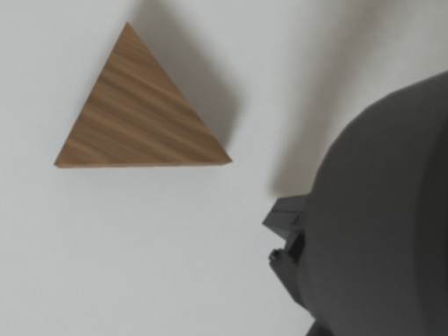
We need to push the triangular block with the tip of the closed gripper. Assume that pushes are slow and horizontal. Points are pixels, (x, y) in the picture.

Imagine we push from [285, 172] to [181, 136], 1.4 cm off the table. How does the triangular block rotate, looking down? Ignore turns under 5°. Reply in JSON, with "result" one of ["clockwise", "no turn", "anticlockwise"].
{"result": "clockwise"}
